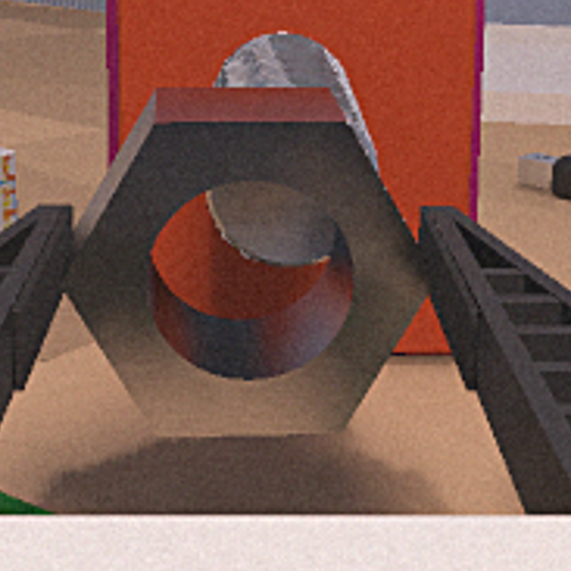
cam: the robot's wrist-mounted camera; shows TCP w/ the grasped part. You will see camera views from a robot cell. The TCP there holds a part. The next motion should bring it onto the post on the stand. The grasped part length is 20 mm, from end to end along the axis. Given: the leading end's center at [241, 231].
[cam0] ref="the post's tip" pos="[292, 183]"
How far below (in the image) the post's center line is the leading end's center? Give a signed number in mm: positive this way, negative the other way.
6.0

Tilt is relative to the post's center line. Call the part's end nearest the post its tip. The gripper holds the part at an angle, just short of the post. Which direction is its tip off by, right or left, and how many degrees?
Left, 3 degrees

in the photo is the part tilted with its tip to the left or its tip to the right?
left

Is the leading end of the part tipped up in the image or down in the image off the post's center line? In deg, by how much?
Up, 1°

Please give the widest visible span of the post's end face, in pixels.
165 px

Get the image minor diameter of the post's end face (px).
160 px

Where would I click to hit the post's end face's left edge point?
[209, 184]

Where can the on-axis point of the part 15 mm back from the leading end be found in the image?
[248, 267]

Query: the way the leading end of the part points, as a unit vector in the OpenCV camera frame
[-0.07, -0.19, 0.98]

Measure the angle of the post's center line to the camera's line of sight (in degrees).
14°

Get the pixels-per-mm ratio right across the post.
7.6

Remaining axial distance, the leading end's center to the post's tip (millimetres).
Hard to tell when looking along the axis: about 0 to 13 mm. A side view would help.

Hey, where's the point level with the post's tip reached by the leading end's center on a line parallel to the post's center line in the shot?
[242, 228]

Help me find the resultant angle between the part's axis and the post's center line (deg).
3°
